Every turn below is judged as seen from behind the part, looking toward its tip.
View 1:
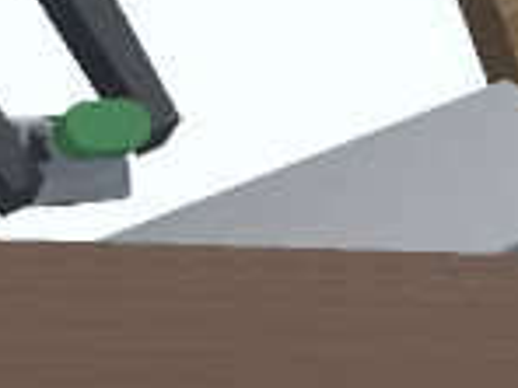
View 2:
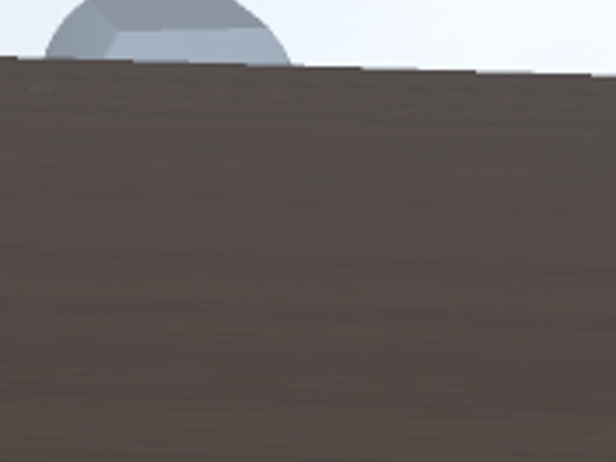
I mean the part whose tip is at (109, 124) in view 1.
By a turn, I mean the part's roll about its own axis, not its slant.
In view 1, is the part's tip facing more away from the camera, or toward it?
Toward
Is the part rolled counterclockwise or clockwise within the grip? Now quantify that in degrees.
Counterclockwise, 21°
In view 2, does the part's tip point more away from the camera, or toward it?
Away
